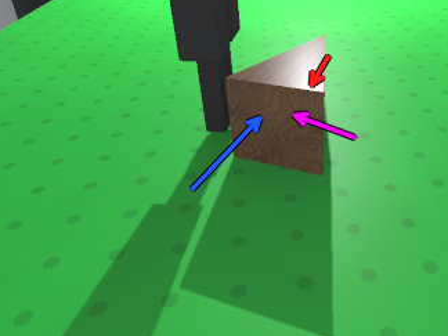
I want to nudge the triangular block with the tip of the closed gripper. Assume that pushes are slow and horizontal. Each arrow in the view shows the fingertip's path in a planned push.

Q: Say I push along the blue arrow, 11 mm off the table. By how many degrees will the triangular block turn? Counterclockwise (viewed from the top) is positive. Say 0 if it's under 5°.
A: -56
